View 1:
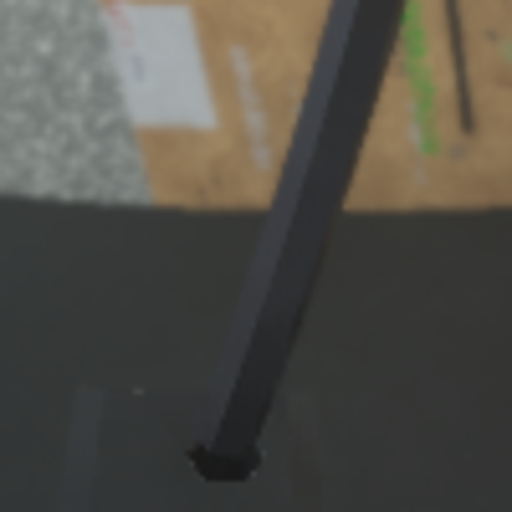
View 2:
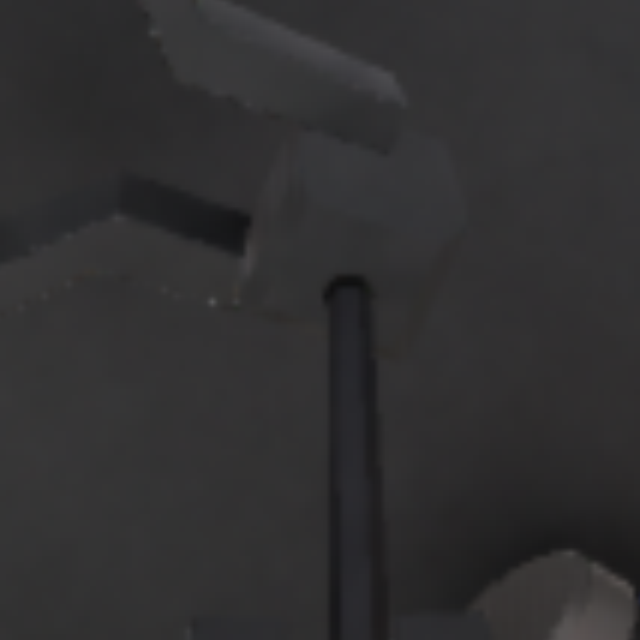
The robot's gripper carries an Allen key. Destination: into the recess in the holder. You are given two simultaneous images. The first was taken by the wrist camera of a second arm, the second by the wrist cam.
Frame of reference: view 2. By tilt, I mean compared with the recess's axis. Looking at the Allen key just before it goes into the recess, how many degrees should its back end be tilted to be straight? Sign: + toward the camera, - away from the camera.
+13.8°
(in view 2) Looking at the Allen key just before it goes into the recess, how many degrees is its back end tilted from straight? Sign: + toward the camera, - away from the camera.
-13.8°
